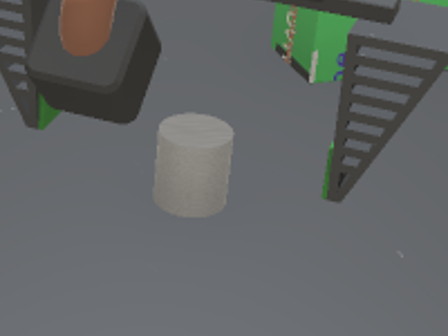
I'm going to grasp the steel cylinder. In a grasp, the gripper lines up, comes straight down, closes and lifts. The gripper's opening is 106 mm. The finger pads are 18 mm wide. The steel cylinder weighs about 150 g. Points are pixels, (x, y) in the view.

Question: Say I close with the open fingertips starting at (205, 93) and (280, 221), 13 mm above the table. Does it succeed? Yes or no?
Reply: No
